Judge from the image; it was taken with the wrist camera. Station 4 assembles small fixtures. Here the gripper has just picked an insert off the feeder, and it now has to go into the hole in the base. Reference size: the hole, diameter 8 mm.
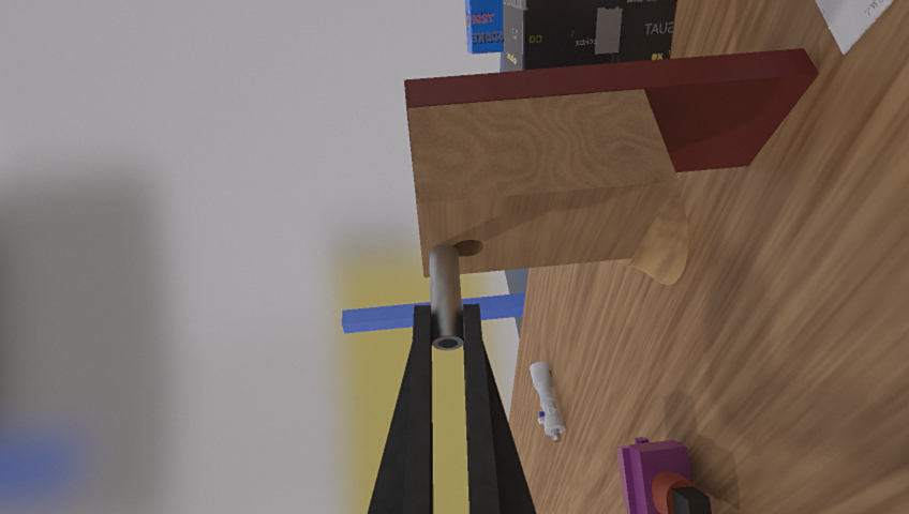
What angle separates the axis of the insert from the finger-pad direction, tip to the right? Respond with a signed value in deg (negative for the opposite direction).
-1
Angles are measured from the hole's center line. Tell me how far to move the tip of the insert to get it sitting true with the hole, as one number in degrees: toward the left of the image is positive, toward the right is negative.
3°
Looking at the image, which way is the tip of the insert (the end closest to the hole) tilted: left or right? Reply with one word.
right
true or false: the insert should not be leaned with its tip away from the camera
true
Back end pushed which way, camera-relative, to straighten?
Away from the camera.
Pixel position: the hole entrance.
x=467, y=248
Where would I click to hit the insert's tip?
x=443, y=253
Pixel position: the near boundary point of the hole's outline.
x=466, y=240
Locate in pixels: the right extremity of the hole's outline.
x=484, y=246
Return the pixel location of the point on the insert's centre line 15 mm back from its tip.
x=446, y=307
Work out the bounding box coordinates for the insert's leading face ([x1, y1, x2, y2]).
[429, 244, 458, 262]
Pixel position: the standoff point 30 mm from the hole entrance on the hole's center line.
x=484, y=370
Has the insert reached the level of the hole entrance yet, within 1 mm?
Yes
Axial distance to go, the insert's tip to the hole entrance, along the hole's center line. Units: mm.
0.7 mm
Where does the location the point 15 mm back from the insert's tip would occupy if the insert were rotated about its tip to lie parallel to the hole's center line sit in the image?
x=450, y=311
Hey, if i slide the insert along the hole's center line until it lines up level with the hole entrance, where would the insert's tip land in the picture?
x=443, y=251
